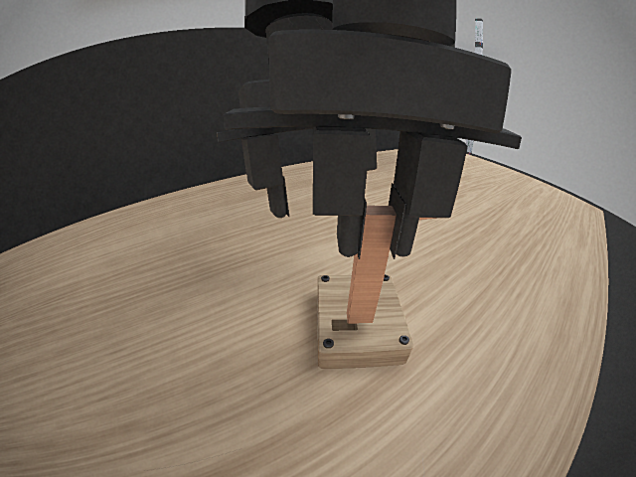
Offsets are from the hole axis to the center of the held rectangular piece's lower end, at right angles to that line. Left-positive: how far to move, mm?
8.1 mm
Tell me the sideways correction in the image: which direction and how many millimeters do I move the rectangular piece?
Left, 8.1 mm
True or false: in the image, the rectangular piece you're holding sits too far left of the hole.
False
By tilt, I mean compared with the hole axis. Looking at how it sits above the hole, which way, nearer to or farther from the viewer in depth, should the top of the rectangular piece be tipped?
Away from the viewer
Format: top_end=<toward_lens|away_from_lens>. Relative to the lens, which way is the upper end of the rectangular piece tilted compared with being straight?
top_end=toward_lens
